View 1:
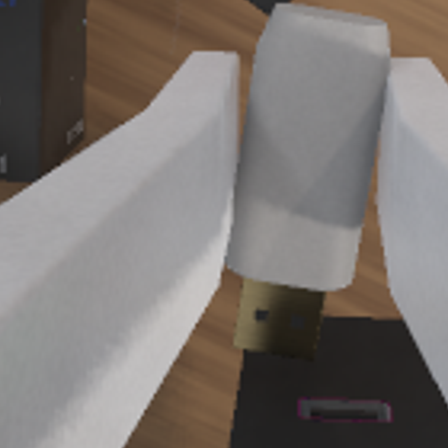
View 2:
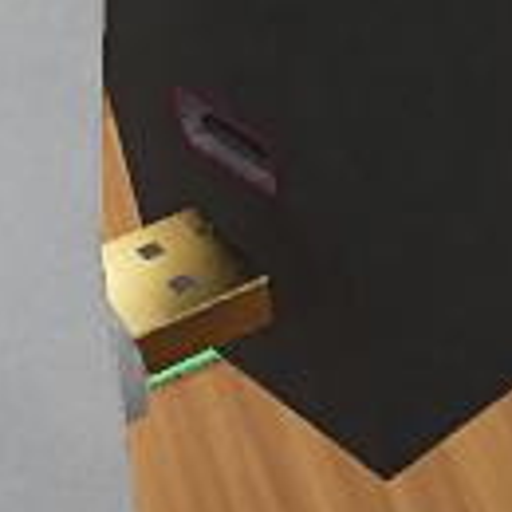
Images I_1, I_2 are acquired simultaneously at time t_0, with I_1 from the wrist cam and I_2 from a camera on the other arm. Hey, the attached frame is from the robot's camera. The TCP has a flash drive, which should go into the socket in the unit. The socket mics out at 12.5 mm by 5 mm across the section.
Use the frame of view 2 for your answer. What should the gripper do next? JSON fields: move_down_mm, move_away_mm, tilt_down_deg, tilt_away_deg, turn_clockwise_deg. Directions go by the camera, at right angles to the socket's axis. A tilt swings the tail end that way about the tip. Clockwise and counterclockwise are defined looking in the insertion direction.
{"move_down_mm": -8.9, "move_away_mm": 6.3, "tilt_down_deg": 7, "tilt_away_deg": -4, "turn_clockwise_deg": 0}
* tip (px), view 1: [273, 347]
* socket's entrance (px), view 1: [344, 410]
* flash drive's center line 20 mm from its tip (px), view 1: [296, 218]
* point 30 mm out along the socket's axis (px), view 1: [351, 206]
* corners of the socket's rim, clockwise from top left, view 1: [301, 399], [387, 402], [390, 421], [300, 417]
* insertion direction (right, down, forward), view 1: [-0.03, 0.99, 0.10]
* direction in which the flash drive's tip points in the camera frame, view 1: [-0.16, 0.98, 0.15]
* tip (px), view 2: [234, 261]
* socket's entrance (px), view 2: [225, 140]
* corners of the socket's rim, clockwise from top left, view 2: [176, 89], [266, 144], [275, 193], [187, 137]
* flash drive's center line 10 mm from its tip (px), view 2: [121, 311]
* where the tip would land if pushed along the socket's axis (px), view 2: [307, 216]
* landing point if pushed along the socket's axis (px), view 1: [272, 397]
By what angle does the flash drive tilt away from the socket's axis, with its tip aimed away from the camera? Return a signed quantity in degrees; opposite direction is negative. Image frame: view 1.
3
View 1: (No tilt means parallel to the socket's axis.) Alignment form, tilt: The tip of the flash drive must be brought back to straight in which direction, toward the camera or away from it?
The tip must be brought back 3° toward the camera.
